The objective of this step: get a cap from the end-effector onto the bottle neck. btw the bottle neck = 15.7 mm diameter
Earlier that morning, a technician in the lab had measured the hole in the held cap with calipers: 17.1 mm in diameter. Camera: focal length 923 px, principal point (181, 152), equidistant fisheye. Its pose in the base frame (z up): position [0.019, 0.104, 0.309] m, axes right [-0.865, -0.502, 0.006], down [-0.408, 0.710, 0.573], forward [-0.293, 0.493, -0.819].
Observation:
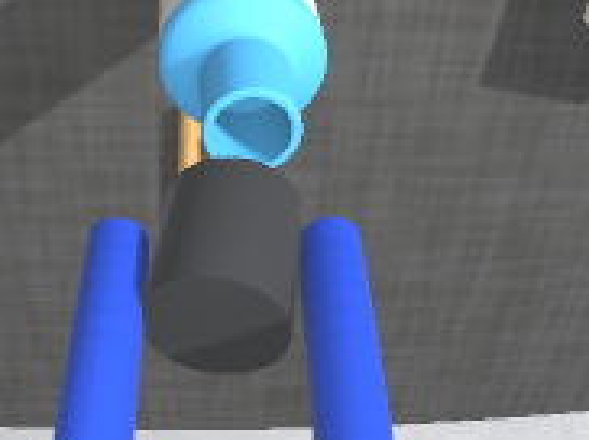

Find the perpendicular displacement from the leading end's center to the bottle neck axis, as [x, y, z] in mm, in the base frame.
[-0.1, -5.8, 0.0]
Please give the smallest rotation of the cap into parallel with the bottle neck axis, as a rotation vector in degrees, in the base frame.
[10, -5, 0]
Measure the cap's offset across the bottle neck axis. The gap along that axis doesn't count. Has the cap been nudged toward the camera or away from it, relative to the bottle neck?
Away from it
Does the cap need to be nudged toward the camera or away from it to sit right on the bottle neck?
Toward it
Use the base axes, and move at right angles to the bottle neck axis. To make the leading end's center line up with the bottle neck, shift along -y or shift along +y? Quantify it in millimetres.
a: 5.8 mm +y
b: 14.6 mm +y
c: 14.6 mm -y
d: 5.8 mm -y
d
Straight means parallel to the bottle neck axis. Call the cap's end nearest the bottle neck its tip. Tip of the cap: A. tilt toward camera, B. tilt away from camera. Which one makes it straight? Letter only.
B
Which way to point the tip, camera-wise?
Away from the camera.
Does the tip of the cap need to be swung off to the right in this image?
No.
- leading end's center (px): (235, 207)
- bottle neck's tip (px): (252, 132)
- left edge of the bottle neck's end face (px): (201, 138)
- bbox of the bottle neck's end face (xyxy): [201, 89, 302, 173]
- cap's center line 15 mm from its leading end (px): (222, 283)
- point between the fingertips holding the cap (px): (223, 251)
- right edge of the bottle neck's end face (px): (302, 127)
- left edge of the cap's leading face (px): (168, 205)
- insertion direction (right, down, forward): [-0.01, -0.57, 0.82]
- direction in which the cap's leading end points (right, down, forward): [0.16, -0.65, 0.74]
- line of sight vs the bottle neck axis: 34 deg
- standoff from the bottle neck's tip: 12.3 mm
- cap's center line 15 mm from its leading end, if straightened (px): (241, 276)
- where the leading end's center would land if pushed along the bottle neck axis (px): (231, 158)
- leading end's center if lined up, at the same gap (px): (258, 180)
